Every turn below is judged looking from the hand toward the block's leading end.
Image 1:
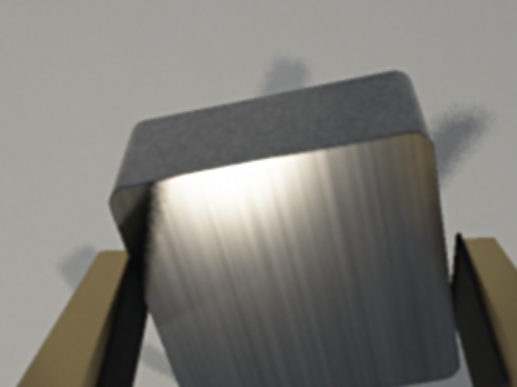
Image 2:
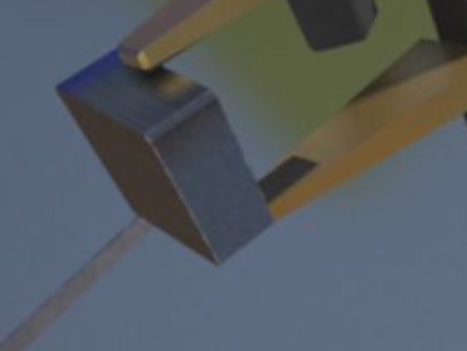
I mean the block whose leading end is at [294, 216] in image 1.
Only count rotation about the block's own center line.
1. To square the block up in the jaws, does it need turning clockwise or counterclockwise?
clockwise

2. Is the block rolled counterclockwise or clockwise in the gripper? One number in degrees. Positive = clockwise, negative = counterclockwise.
-10
